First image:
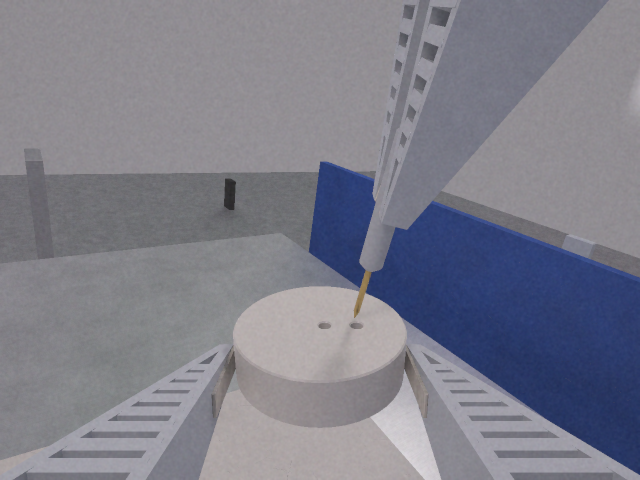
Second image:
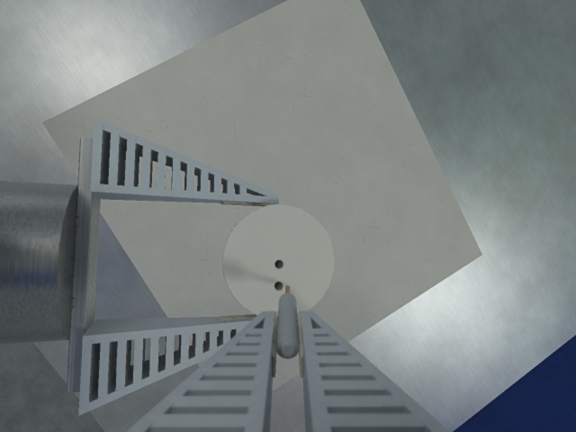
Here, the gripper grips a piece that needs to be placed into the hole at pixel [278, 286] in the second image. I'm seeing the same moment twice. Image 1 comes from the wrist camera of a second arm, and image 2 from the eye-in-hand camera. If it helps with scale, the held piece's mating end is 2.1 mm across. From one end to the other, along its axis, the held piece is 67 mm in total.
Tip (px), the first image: (354, 317)
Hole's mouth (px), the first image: (356, 325)
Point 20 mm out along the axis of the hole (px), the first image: (358, 270)
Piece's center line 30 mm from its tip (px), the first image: (376, 244)
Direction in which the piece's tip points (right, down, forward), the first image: [-0.18, 0.84, 0.50]
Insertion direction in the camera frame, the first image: [0.00, 0.94, 0.34]
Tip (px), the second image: (287, 285)
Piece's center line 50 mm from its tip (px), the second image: (287, 327)
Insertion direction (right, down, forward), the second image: [-0.19, 0.06, 0.98]
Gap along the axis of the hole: 0.2 mm
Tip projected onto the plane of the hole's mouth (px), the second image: (287, 285)
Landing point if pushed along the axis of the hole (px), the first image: (354, 318)
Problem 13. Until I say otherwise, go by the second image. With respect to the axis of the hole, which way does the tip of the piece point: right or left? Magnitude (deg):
Right, 11°
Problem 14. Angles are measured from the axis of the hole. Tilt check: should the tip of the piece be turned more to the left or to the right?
left
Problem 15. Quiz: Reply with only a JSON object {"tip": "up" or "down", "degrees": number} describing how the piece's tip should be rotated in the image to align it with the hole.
{"tip": "down", "degrees": 10}
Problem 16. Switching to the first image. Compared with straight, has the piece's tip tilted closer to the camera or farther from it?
Farther from the camera.
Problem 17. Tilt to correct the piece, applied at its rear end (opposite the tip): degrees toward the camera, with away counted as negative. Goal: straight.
-10°
